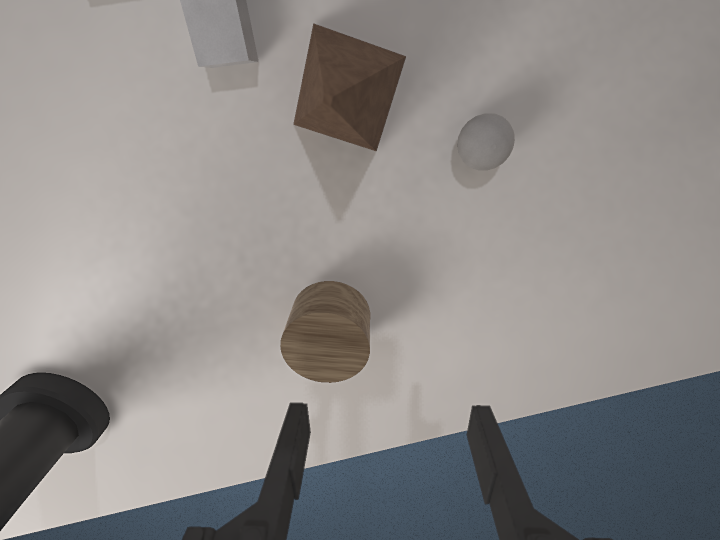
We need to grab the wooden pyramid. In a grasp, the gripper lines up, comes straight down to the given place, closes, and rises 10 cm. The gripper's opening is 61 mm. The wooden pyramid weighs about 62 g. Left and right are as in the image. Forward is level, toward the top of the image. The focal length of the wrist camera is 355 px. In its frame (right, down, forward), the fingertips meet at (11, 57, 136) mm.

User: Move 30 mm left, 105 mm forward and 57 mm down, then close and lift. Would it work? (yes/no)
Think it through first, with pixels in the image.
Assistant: Open fingertips: (239, 110) and (395, 108)
Their height above the table: 82 mm
Way in: clear.
The fingers overlap it by 19 mm from their tips.
Width at the pads: 15 mm
Once gripped, the pads press on it about 15° from head-on.
Weight: about 62 g
Center of mass: (343, 93), 1 mm horizontally from the middle of where it's gripped
The pads can hold that.
Answer: yes

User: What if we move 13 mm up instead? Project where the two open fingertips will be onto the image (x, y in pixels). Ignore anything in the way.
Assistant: (303, 447) and (477, 451)

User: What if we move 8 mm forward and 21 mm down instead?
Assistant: (315, 364) and (459, 366)
